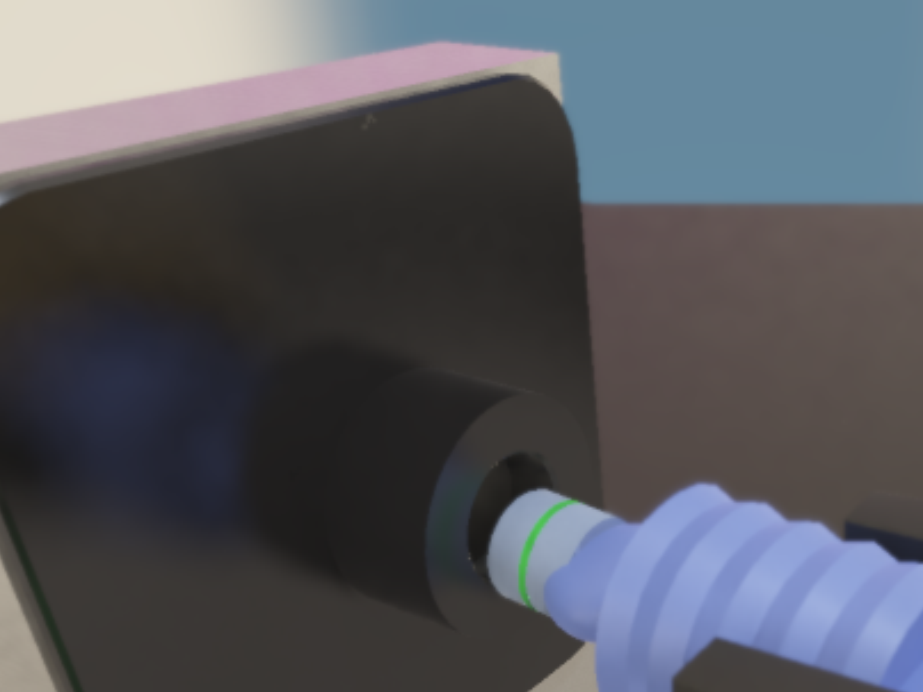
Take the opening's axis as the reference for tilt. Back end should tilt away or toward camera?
toward

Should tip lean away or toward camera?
away

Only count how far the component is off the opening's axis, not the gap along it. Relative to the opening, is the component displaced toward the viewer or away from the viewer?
Away from the viewer

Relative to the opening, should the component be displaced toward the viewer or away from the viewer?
Toward the viewer

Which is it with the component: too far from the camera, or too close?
Too far from the camera, 1.7 mm.

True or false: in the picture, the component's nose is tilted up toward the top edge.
True

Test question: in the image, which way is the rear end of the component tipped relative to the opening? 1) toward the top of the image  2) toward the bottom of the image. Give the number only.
2

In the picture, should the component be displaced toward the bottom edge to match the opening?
No

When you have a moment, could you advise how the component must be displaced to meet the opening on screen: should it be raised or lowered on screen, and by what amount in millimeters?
Raised, 1.9 mm

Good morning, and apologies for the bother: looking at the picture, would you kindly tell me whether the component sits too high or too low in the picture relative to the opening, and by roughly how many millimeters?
Too low, by 1.9 mm
